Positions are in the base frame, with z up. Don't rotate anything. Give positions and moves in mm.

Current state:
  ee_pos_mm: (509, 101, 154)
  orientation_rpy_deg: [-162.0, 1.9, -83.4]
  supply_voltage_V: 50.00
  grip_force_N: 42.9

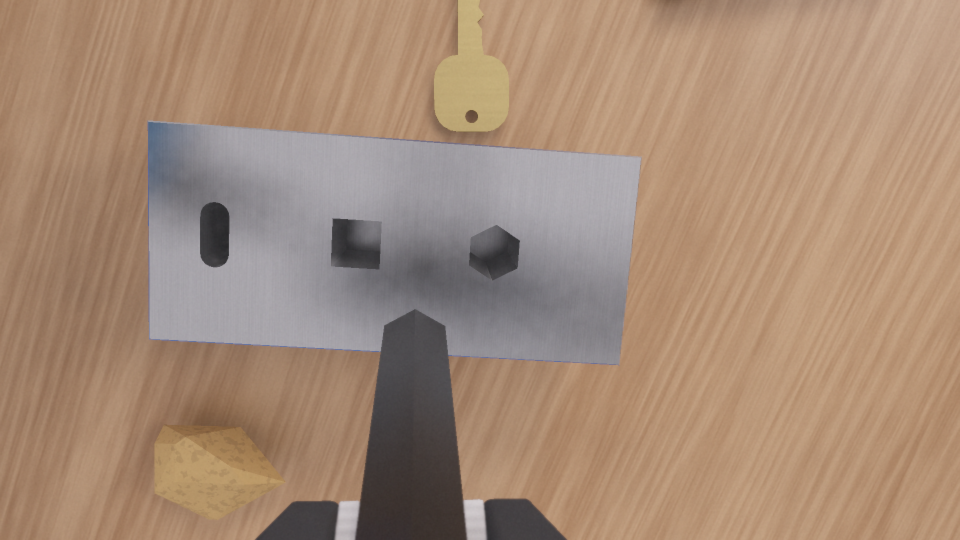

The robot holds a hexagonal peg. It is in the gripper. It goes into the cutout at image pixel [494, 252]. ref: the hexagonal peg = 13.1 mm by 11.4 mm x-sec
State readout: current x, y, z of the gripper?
(509, 101, 154)
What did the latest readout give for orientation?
[-162.0, 1.9, -83.4]
